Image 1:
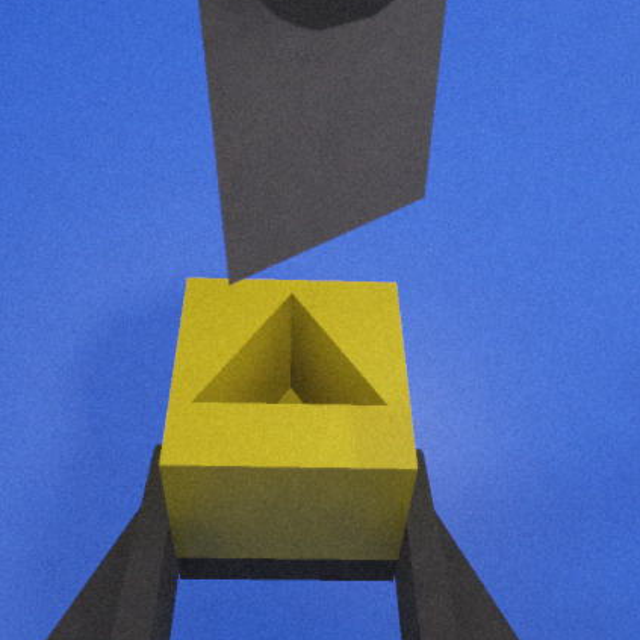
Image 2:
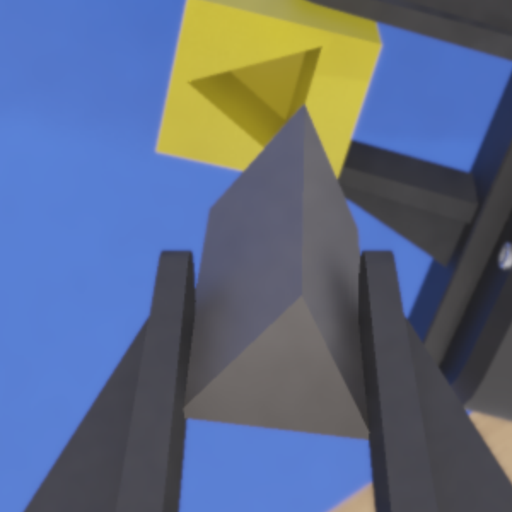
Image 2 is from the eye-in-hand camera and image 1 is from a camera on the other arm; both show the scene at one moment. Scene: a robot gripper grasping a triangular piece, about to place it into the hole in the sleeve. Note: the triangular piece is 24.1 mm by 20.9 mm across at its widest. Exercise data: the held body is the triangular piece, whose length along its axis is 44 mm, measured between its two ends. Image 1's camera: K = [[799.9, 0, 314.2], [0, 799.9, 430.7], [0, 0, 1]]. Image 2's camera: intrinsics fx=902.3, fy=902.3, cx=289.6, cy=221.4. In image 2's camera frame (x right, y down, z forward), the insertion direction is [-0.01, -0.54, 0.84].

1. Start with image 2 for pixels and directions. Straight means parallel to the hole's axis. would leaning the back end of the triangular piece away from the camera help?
no
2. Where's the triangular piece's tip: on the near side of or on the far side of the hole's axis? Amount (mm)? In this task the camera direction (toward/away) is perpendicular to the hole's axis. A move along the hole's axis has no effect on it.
1.3 mm to the far side
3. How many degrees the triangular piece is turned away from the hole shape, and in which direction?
36° counterclockwise
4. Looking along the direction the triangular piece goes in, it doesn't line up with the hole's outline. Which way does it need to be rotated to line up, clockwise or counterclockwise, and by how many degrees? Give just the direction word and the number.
clockwise 36
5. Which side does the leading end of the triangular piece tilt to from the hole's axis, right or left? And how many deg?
2° right
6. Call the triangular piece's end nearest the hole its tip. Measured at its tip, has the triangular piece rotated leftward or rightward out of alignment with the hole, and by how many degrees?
Rightward, 2°
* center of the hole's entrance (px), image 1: (290, 363)
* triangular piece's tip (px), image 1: (291, 207)
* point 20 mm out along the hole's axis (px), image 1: (292, 238)
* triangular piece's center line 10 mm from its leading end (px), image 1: (288, 113)
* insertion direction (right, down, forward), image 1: [-0.03, 0.64, 0.76]
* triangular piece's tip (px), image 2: (290, 182)
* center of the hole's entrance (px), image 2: (265, 100)
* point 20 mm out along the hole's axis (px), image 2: (263, 153)
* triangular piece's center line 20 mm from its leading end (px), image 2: (287, 259)
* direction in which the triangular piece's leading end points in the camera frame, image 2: [0.02, -0.57, 0.82]
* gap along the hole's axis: 27.2 mm
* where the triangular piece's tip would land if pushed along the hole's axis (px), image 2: (289, 106)
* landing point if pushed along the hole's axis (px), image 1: (288, 388)
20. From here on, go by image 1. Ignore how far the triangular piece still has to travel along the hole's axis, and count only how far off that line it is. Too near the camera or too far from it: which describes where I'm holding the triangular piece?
Too near the camera.
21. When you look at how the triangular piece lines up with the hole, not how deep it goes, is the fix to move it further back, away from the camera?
Yes
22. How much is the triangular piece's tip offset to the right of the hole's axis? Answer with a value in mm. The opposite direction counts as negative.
-0.2
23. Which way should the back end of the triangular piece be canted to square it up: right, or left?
It should be canted right.
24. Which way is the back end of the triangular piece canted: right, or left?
It's canted left.
